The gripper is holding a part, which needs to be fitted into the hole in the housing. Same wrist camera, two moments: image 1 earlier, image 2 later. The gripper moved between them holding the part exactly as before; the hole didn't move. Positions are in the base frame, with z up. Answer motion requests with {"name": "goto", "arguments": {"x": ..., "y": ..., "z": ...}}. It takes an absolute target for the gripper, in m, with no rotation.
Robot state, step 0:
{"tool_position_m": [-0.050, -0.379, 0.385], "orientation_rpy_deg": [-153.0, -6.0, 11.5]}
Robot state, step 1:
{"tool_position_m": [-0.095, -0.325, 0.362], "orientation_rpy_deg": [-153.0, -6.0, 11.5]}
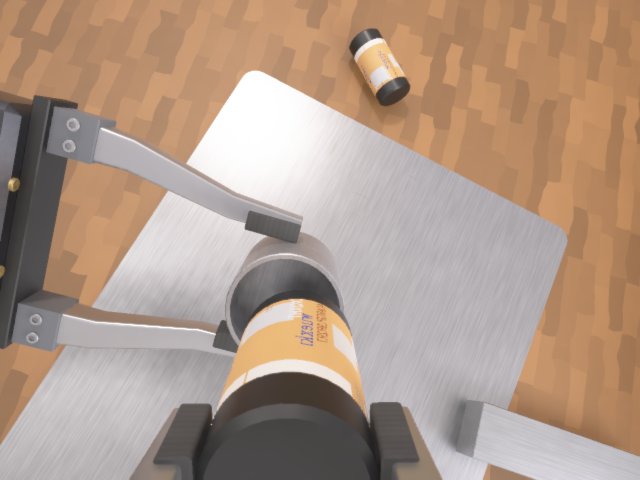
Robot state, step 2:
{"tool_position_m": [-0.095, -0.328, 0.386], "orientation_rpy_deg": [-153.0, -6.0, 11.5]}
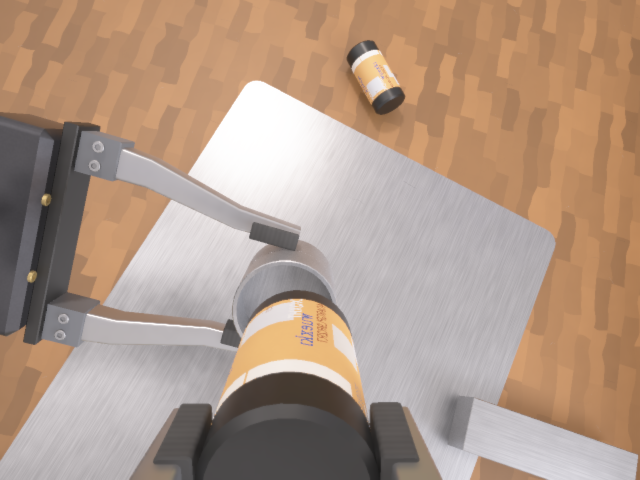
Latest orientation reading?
[-153.0, -6.0, 11.5]

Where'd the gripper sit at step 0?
[-0.050, -0.379, 0.385]
